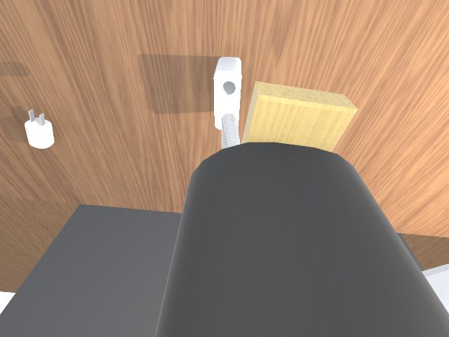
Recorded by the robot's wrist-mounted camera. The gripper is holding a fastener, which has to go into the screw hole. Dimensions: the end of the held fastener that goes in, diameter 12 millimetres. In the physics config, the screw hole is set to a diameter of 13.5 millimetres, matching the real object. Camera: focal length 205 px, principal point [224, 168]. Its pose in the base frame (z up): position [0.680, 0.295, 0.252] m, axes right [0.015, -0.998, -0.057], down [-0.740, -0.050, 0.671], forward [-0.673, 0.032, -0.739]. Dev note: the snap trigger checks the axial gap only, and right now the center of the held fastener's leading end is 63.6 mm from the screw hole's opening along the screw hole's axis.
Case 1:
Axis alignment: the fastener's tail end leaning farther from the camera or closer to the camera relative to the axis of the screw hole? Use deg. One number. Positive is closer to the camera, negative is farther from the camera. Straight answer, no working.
0
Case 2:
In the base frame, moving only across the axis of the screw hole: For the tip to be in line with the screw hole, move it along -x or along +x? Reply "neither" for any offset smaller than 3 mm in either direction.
neither
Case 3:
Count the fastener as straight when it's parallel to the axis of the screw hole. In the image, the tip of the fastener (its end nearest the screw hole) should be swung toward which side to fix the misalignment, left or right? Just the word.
right
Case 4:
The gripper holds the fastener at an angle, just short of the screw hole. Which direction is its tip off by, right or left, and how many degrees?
Left, 4 degrees
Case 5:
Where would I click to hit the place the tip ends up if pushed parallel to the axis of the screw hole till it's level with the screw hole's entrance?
[231, 87]
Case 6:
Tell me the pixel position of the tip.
[229, 119]
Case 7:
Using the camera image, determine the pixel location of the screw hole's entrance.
[228, 88]
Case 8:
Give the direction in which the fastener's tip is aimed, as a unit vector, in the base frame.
[0.01, 0.07, -1.00]
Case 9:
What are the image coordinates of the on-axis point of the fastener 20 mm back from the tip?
[230, 134]
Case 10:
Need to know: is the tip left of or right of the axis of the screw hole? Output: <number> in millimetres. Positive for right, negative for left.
+2.8
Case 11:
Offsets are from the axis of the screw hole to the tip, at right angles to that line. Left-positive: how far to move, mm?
2.8 mm
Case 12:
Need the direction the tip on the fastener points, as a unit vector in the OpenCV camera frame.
[-0.02, -0.68, 0.73]
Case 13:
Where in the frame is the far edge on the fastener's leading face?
[228, 125]
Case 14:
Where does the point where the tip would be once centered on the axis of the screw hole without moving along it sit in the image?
[225, 120]
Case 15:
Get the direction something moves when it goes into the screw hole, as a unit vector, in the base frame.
[0.00, 0.00, -1.00]
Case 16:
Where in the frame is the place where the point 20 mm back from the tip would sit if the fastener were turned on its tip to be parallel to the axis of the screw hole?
[227, 133]
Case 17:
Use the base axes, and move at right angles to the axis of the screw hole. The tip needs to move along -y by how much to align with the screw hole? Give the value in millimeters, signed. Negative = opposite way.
-2.8
